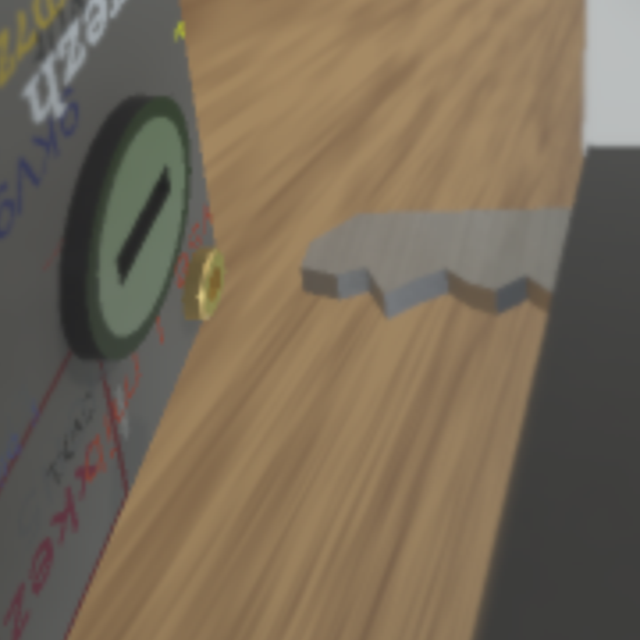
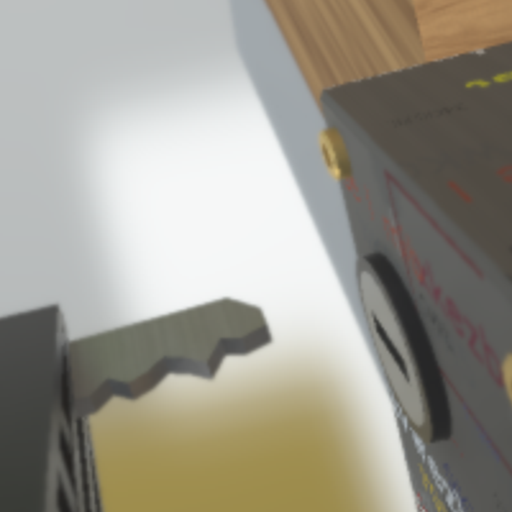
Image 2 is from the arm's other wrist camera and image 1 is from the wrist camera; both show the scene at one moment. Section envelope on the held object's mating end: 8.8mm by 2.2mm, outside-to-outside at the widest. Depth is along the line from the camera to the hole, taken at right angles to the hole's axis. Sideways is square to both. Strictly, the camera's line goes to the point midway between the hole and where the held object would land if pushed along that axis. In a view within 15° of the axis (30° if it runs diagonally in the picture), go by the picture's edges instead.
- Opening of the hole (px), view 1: [144, 222]
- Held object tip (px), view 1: [307, 266]
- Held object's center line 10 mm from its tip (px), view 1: [437, 263]
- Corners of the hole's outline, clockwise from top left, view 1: [166, 162], [170, 189], [120, 288], [114, 259]
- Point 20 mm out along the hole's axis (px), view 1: [412, 227]
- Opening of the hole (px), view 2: [390, 346]
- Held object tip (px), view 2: [267, 324]
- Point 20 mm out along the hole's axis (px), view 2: [199, 389]
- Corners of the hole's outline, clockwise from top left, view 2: [371, 308], [405, 361], [411, 387], [376, 331]
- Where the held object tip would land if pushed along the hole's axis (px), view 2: [377, 298]
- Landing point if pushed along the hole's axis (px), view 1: [157, 264]
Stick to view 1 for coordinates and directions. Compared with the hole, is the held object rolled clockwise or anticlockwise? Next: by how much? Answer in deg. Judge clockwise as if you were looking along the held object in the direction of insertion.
6° clockwise
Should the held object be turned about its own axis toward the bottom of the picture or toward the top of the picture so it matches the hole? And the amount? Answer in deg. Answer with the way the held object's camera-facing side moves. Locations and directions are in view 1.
6° down
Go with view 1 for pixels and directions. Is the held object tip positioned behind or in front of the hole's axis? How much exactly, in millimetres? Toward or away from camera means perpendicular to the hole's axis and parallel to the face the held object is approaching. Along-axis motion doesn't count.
4 mm behind
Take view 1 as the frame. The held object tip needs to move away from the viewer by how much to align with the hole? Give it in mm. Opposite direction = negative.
-4
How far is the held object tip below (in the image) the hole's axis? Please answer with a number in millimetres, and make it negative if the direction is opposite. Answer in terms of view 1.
+3
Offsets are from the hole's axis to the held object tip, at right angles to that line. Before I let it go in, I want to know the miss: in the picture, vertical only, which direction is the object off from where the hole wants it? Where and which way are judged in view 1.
Down
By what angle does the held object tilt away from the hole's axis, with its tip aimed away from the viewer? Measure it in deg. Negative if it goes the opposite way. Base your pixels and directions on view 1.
+2
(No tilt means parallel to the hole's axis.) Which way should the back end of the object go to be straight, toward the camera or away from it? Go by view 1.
Away from the camera, by 2°.
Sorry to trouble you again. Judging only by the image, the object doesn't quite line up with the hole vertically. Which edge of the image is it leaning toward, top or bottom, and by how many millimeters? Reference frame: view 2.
Top, 5 mm
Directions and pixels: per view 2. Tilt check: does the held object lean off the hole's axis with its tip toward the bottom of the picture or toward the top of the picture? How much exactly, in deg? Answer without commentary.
2° up
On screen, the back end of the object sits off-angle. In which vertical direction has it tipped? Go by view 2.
Down
